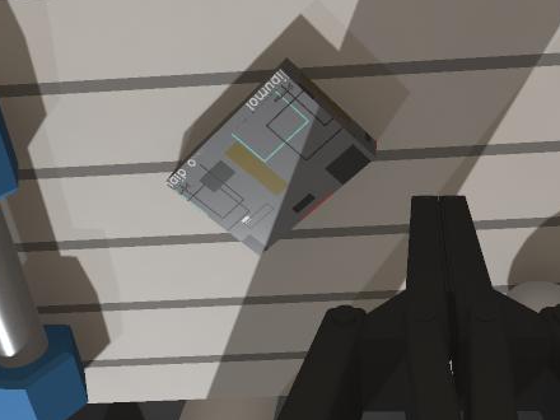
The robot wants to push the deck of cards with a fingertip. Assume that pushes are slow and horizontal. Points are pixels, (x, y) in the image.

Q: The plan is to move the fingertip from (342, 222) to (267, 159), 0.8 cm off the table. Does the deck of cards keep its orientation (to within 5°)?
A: Yes
